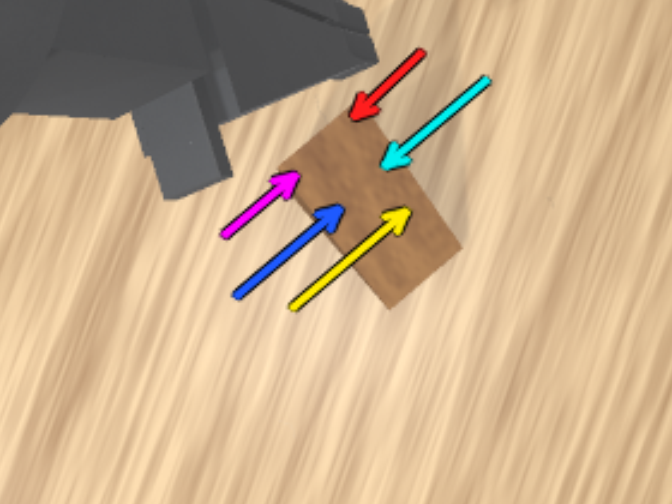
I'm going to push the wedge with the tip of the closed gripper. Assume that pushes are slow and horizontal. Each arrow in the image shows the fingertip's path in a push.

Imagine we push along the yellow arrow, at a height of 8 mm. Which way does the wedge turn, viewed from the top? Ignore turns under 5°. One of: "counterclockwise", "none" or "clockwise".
counterclockwise
